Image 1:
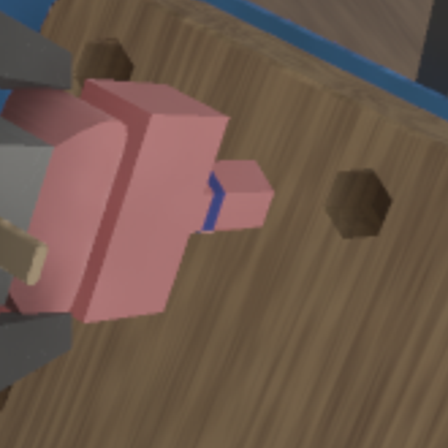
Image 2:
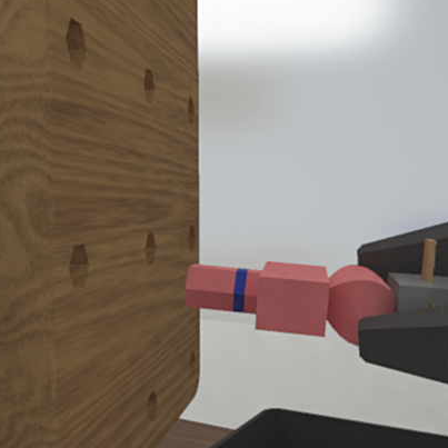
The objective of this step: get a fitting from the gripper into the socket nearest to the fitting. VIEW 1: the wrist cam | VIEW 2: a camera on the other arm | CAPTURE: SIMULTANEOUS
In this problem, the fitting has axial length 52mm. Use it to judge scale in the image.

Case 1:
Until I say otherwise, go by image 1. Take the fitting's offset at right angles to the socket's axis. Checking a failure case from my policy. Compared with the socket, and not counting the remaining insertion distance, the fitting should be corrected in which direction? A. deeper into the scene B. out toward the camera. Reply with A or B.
B
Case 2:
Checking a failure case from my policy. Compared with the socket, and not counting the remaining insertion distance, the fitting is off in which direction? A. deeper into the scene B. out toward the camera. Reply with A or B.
A
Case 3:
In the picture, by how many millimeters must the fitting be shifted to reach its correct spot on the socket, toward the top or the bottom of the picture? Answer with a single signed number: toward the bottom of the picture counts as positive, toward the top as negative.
+1 mm
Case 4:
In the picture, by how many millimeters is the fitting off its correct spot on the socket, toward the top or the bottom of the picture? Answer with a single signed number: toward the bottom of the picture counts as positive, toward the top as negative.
-1 mm
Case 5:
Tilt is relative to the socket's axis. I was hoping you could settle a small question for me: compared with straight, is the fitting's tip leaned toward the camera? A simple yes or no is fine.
Yes
